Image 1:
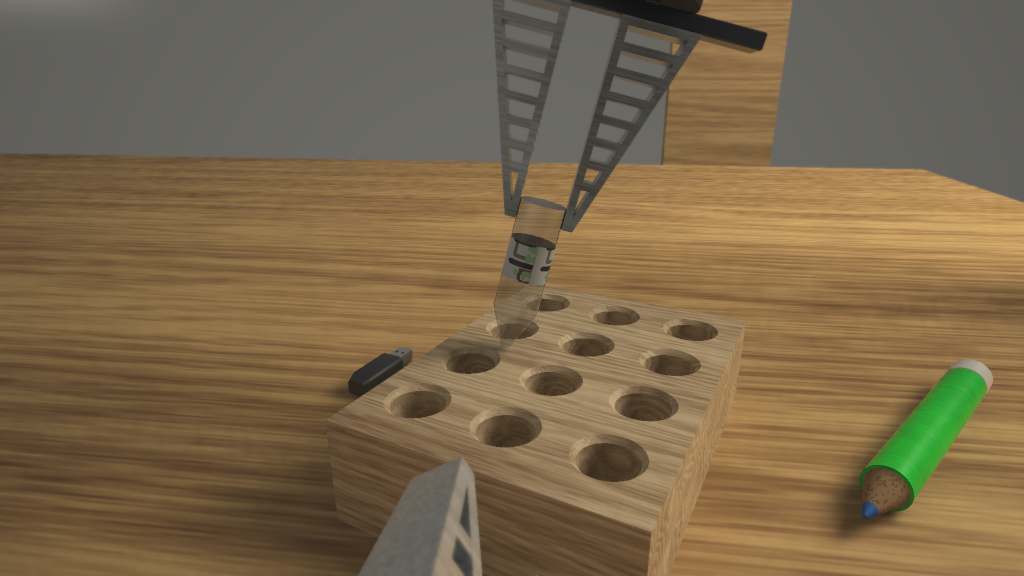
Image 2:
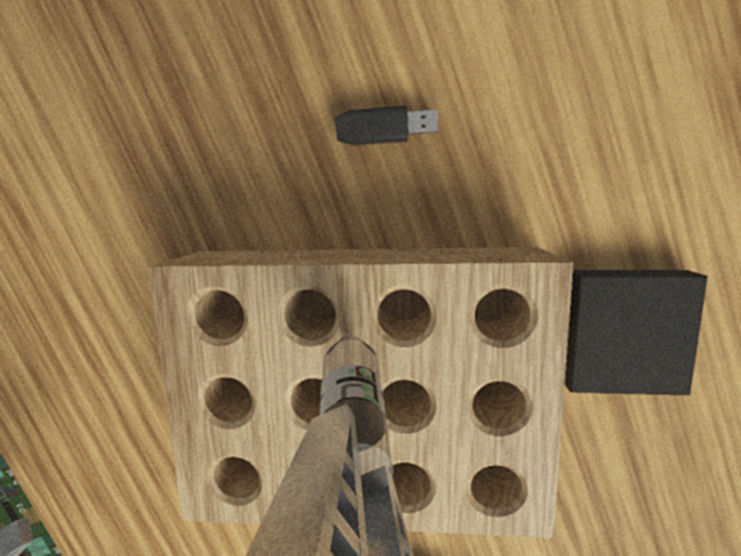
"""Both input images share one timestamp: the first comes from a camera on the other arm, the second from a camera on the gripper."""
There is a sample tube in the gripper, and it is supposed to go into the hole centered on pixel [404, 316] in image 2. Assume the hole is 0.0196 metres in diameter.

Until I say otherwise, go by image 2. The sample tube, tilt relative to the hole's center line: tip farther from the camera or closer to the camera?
Closer
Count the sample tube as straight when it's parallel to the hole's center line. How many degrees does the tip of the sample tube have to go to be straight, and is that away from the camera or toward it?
9.0°, away from the camera
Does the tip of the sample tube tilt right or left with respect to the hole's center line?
Left
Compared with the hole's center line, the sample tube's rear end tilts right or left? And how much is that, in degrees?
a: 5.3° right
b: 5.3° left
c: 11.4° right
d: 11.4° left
c
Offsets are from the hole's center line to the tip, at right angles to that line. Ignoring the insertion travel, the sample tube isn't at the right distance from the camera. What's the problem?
It's too far from the camera.
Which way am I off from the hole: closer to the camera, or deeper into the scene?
Deeper into the scene.
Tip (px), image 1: x=505, y=344
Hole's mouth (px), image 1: x=512, y=328
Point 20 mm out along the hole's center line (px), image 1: x=512, y=285
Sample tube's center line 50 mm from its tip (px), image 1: x=536, y=228
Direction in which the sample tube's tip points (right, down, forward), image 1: [-0.24, 0.92, 0.30]
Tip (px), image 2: x=349, y=337
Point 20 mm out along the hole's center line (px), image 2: x=402, y=335
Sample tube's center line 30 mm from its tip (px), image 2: x=351, y=389
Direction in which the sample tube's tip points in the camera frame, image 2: [-0.07, -0.39, 0.92]
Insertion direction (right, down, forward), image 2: [0.09, -0.20, 0.98]
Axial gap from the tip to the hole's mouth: 1.8 mm
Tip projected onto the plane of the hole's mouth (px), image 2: x=350, y=335
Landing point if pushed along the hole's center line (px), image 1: x=505, y=348
